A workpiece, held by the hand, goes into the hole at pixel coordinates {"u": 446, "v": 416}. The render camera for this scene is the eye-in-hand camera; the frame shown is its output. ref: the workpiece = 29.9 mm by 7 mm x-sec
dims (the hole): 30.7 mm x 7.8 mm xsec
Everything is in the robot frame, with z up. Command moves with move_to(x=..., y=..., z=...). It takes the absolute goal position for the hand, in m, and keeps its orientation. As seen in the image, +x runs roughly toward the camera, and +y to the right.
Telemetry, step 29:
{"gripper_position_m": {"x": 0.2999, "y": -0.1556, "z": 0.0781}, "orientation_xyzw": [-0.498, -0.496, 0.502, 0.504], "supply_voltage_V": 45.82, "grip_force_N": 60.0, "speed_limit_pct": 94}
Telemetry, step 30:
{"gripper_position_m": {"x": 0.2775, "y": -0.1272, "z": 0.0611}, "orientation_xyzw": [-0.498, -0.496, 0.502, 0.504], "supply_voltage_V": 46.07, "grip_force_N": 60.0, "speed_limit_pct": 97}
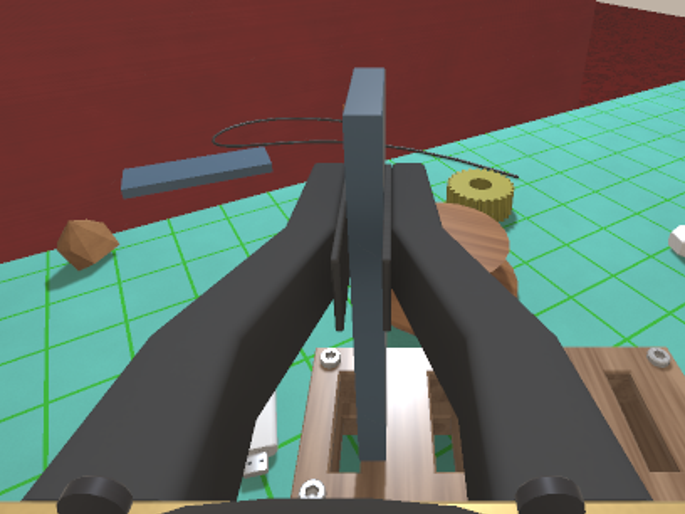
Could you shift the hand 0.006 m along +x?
move_to(x=0.2835, y=-0.1272, z=0.0611)
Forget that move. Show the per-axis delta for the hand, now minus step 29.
{"x": -0.0224, "y": 0.0284, "z": -0.0170}
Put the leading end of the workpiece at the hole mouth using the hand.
move_to(x=0.2783, y=-0.1069, z=0.0594)
